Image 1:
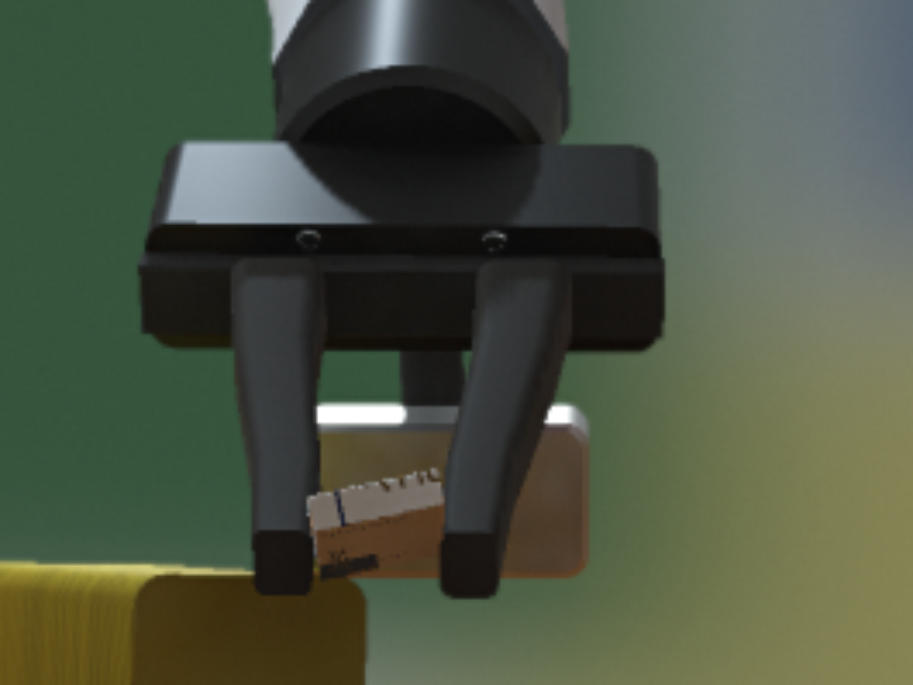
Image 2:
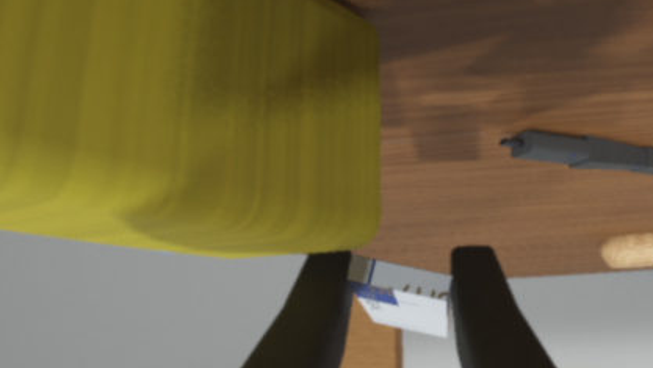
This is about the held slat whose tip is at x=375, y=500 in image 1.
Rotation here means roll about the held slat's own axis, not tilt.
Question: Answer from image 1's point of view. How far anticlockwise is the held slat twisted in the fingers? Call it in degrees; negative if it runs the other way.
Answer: 13
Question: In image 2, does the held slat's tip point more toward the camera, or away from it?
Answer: Away
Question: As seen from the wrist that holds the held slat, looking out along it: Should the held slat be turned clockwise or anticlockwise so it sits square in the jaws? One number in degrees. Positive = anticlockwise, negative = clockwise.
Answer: 13
